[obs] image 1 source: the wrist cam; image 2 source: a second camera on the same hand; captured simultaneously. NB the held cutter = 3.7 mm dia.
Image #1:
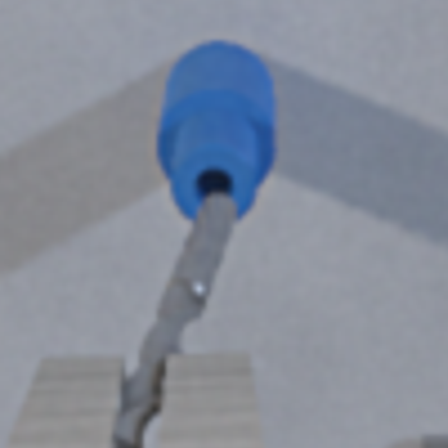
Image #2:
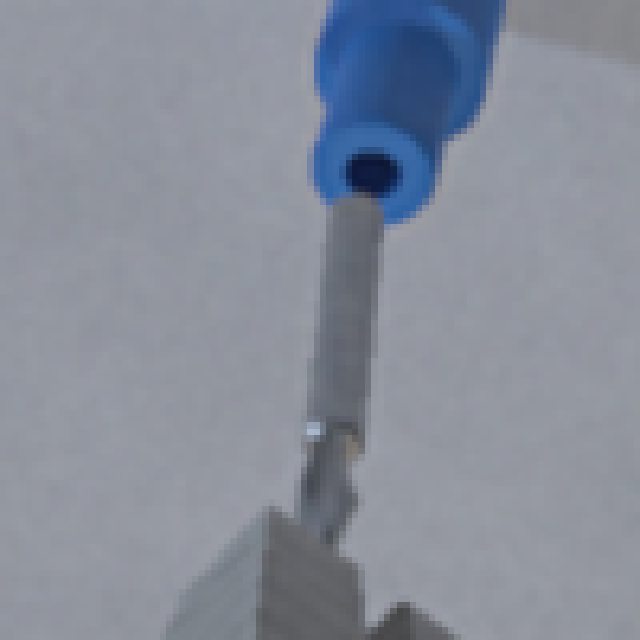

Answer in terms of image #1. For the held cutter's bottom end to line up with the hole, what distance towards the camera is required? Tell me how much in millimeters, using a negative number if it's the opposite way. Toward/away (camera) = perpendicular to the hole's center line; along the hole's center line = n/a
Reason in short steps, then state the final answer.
Image #1: leading end at (219,211), hole at (214,187)
Image #2: leading end at (356,214), hole at (372,175)
Let g be the gap along the axis, d the offset away from image #1's camera, and s the offset to the right in image #1
s ≈ 0.6 mm
In image #1 it looks 2.2 mm out along the axis: 0.31 g + 0.95 d - 0.01 s = 2.2
In image #2 it looks 2.7 mm out along the axis: 0.53 g - 0.73 d - 0.43 s = 2.7
Solving: g = 6.1 mm, d = 0.3 mm
Answer: 0.3
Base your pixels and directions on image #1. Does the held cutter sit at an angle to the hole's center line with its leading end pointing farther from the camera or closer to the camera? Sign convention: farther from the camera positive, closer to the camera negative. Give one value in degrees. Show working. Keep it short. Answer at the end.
Leading end at (219,211)
30 mm back along its center line: (172,331)
If it were straight, that would be at (213,330)
The difference has a component of 4.0 px farther from the camera
At about 11.6 px/mm, that's 4.0 / 11.6 = 0.3 mm
Its tail end leans asin(0.3 / 30) = 1° that way, so its leading end points closer to the camera
Answer: -1
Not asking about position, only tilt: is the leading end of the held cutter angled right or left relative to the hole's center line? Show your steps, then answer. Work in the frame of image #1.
Leading end at (219,211)
30 mm back along its center line: (172,331)
If it were straight, that would be at (213,330)
The difference has a component of 41.2 px left
At about 12.47 px/mm, that's 41.2 / 12.47 = 3.3 mm
Its tail end leans asin(3.3 / 30) = 6° that way, so its leading end points right
Answer: right
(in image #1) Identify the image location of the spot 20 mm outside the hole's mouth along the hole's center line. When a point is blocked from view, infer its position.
(210,256)
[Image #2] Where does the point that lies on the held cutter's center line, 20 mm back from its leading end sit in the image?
(337,411)
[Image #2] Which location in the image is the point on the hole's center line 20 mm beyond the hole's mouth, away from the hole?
(326,342)
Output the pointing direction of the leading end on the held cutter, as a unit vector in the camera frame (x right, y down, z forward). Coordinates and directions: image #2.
[0.01, -0.60, 0.80]
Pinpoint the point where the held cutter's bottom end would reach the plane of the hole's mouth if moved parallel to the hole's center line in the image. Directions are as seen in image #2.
(370,166)
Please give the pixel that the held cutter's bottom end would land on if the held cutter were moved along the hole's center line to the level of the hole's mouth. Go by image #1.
(220,191)
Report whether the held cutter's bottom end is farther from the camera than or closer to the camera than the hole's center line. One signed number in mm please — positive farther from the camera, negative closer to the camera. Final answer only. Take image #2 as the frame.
-0.6
